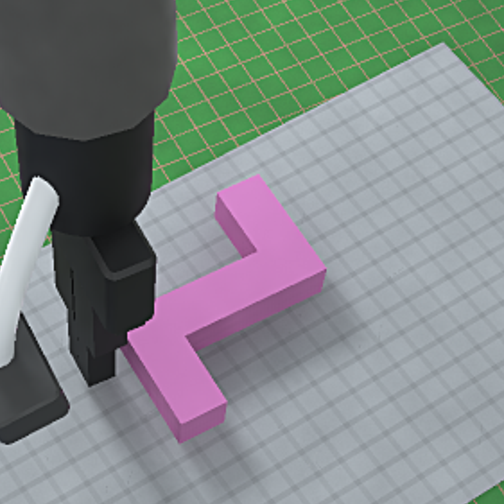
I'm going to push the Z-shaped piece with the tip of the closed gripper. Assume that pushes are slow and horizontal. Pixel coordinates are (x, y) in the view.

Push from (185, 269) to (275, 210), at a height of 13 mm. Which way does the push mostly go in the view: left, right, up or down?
right

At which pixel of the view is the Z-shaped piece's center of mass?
(220, 304)

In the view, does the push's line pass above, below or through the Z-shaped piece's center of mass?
Above it

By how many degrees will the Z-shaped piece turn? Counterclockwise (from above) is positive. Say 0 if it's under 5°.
-9
